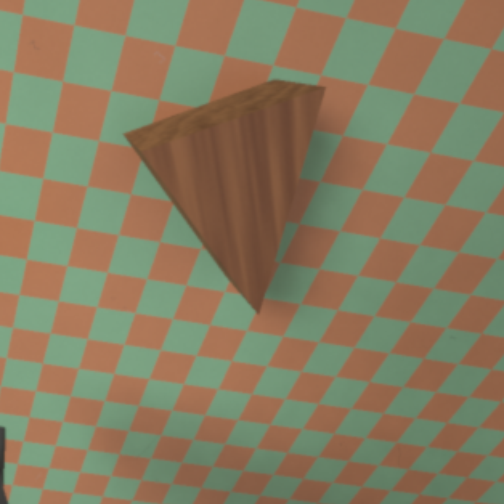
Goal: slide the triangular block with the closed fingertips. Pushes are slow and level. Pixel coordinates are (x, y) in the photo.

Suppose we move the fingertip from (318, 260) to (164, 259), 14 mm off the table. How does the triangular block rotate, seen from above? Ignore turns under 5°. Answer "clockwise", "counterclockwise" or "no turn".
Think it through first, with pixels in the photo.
In the photo, it goes mostly left.
The center of mass is at (223, 181).
The push's line passes below the center of mass.
Pushing left, below the center of mass, turns it clockwise.
Answer: clockwise
